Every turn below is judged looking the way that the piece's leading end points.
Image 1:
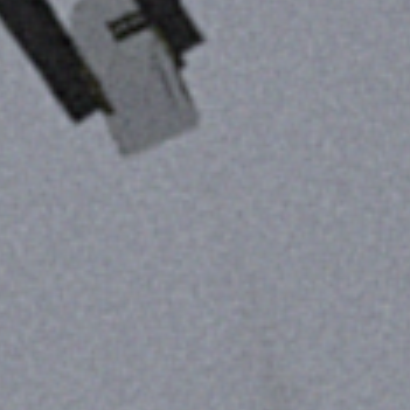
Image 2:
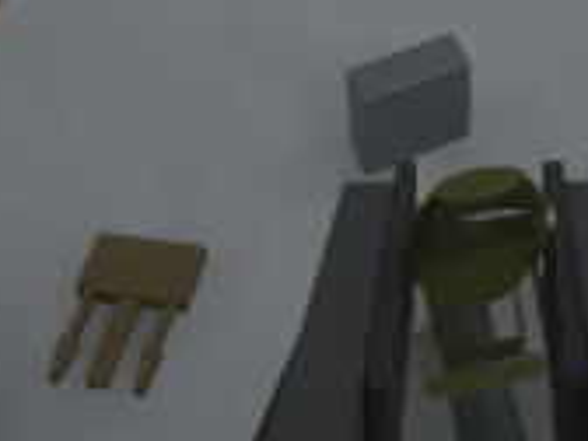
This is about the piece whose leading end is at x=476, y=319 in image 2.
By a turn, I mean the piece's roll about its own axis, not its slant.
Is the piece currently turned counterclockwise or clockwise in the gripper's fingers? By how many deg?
Counterclockwise, 10.0°
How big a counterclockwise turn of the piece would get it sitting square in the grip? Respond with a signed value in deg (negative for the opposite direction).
-10.0
